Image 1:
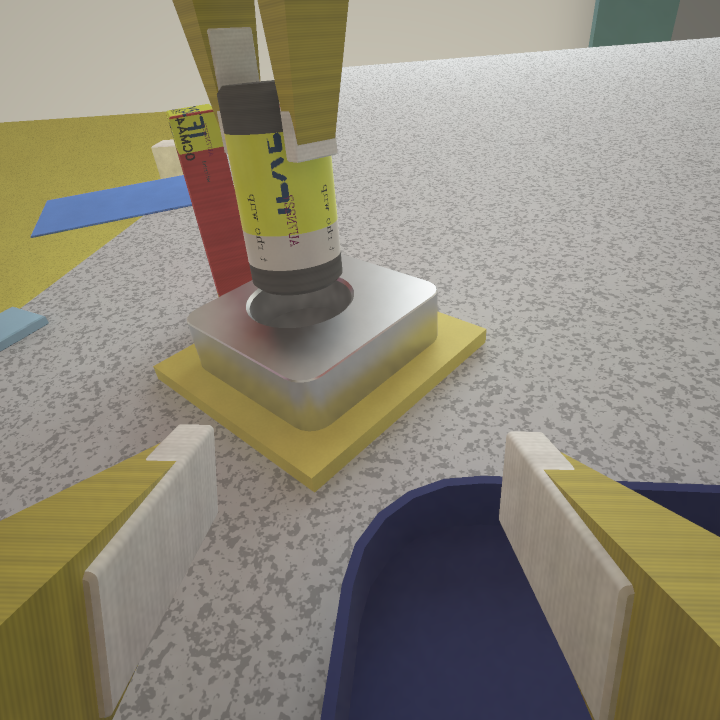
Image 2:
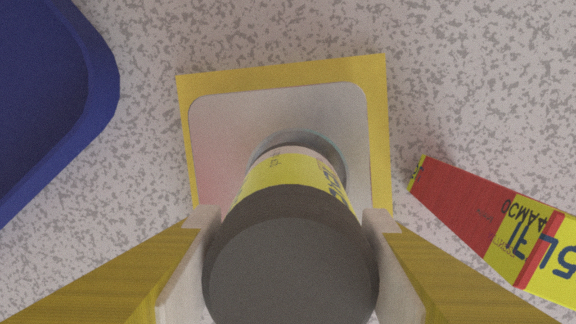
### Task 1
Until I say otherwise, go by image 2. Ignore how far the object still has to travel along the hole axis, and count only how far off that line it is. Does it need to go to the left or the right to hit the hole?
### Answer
right
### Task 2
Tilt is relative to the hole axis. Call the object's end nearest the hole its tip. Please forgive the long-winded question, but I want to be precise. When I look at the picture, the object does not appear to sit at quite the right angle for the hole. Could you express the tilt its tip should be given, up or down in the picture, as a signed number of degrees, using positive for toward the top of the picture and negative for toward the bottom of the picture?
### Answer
-5°
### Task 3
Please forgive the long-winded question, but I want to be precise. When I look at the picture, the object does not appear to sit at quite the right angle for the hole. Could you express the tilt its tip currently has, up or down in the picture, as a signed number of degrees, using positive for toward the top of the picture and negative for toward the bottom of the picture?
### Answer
+5°
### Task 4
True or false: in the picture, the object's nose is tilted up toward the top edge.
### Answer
True
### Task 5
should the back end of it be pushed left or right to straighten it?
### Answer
left
